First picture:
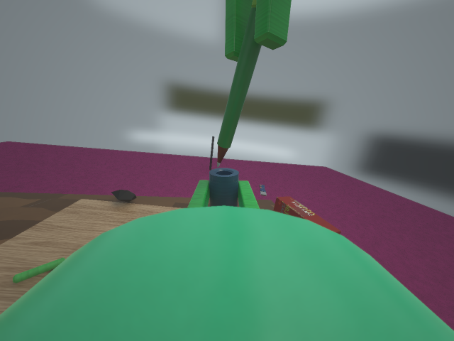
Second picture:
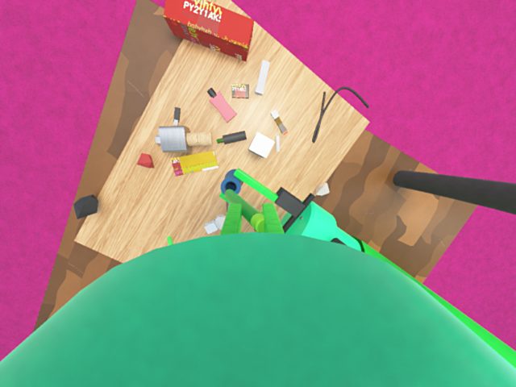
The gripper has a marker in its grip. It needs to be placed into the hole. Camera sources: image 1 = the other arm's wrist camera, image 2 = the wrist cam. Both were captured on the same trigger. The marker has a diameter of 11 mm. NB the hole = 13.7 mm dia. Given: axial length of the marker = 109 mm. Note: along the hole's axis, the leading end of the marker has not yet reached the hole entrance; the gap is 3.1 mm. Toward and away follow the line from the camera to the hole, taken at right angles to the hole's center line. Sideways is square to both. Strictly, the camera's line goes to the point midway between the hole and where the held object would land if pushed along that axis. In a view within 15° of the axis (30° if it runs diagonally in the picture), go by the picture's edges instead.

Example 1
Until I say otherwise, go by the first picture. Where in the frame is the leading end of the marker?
(217, 166)
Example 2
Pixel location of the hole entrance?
(224, 172)
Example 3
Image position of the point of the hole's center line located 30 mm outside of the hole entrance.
(224, 135)
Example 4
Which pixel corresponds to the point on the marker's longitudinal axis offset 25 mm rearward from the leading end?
(225, 140)
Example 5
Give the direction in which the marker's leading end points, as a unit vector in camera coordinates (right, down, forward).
[-0.26, 0.81, 0.53]
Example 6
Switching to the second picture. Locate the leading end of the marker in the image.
(224, 189)
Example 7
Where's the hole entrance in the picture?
(230, 187)
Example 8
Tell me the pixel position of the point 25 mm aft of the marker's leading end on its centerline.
(230, 195)
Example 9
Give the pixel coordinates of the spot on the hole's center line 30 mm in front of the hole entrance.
(227, 194)
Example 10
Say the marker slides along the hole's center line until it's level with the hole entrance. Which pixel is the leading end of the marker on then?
(225, 189)
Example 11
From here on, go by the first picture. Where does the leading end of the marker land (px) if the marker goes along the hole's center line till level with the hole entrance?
(217, 170)
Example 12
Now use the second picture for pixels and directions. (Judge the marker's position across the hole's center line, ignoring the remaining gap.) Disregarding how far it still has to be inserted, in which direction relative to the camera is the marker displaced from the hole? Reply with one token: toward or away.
away
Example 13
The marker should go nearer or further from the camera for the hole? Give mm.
Nearer, 5 mm.
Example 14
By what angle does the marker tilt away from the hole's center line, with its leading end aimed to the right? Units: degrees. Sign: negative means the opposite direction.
-18
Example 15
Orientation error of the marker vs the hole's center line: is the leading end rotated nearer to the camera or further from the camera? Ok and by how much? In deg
12° further
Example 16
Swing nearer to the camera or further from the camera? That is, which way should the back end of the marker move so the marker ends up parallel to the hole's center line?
further
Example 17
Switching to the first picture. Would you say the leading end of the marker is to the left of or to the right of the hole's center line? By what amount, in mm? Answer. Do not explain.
5 mm left
